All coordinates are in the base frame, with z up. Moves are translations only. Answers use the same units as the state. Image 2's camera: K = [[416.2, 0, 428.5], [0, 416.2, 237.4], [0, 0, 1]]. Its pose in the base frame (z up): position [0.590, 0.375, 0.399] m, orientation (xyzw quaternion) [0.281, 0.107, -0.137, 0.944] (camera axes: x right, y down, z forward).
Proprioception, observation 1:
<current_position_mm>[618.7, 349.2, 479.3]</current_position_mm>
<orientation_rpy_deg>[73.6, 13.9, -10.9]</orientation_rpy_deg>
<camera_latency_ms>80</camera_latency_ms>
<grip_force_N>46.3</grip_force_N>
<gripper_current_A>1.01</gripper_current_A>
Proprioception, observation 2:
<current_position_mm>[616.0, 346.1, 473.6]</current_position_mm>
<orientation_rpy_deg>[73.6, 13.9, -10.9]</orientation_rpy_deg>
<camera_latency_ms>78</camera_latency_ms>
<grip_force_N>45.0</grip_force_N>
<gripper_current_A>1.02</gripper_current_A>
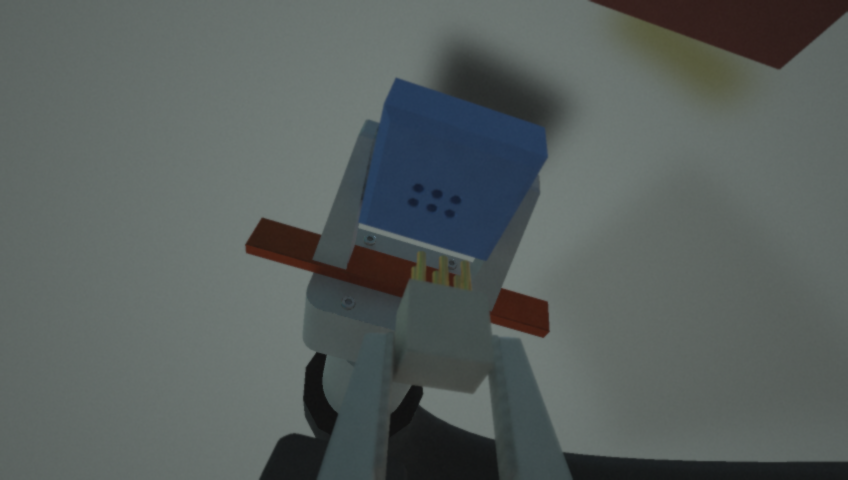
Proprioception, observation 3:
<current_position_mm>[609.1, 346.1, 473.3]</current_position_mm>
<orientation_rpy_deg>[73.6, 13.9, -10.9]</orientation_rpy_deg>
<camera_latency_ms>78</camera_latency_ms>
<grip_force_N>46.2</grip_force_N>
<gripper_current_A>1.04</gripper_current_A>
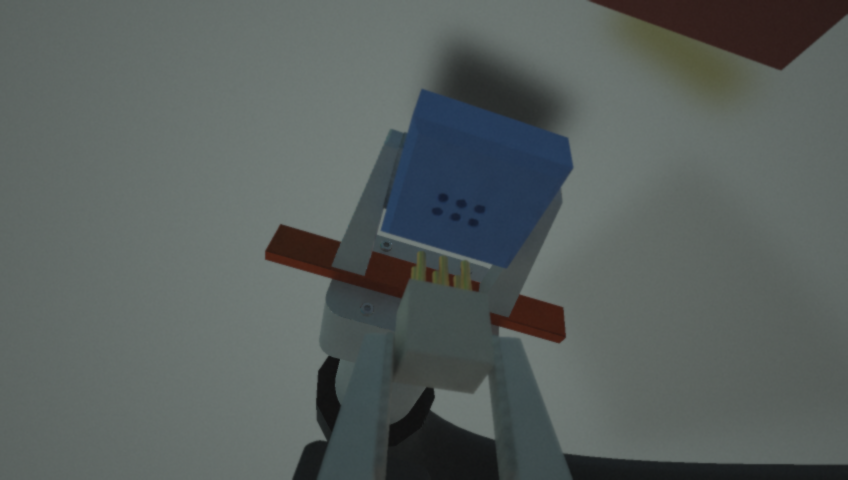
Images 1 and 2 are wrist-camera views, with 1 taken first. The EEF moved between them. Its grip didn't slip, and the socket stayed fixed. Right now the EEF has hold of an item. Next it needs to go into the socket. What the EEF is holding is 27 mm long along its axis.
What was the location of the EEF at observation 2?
[616.0, 346.1, 473.6]
